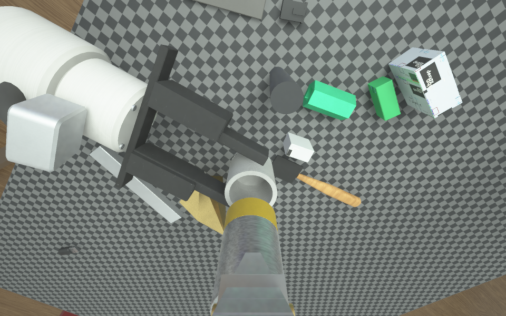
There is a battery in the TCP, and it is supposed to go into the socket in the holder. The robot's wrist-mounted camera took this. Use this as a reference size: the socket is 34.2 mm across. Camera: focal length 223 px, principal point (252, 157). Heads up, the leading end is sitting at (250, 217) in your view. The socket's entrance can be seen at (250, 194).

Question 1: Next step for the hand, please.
It's lined up and straight, so push it straight in.

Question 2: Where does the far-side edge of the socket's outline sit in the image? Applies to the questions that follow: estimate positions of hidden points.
(250, 211)

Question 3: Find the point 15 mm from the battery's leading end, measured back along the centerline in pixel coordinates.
(250, 234)

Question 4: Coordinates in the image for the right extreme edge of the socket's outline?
(272, 194)

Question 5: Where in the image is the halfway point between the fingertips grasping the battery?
(252, 283)

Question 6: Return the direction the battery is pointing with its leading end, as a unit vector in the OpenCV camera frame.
[0.00, -0.41, 0.91]

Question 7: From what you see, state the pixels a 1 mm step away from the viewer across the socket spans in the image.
1.1

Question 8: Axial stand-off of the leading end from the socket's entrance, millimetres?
28.3 mm

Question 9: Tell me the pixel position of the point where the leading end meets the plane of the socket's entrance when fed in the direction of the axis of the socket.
(250, 194)

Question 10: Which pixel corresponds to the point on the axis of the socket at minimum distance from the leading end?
(250, 217)
